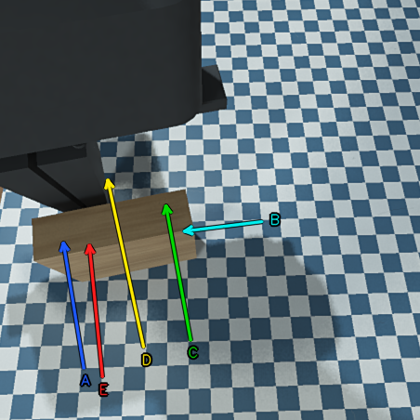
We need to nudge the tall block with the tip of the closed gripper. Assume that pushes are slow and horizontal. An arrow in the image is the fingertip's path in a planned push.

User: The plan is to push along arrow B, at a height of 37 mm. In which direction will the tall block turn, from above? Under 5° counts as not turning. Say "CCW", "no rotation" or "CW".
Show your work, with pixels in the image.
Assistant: The push goes from (261, 221) to (184, 231).
In the image, it goes mostly left.
The center of mass is at (127, 241). Projected to the push's height, it's at (124, 237).
The push's line passes through the center of mass.
Pushing left, through the center of mass, slides it with almost no turn.
Answer: no rotation
